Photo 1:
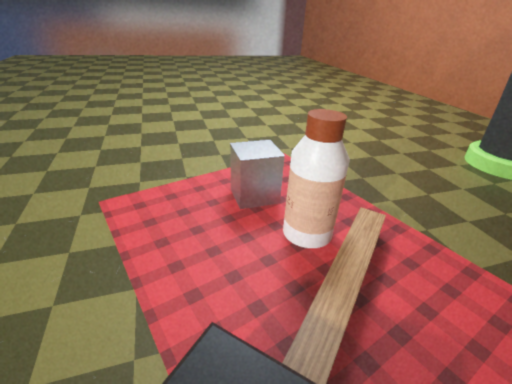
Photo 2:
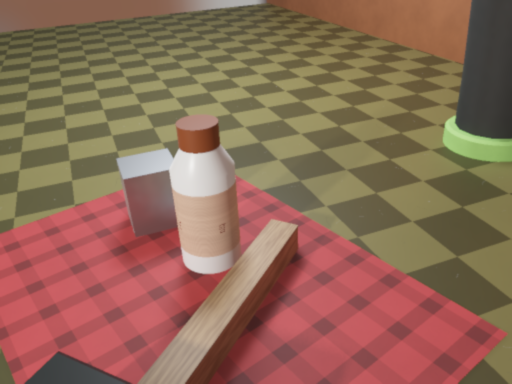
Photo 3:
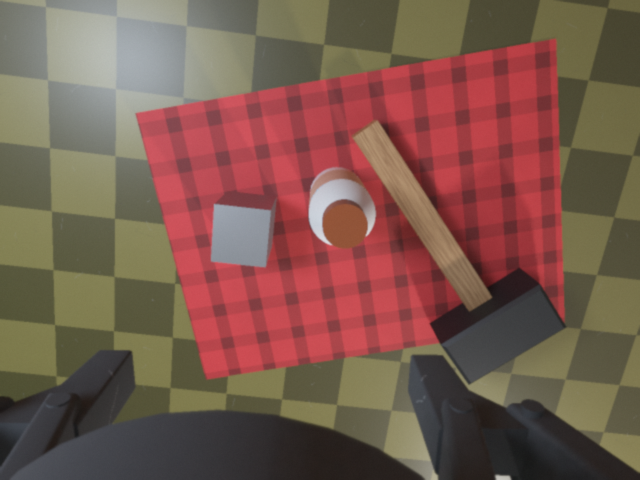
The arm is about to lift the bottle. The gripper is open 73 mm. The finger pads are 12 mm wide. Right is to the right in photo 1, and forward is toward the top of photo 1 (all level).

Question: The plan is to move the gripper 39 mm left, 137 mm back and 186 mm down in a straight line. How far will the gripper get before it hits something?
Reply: All the way
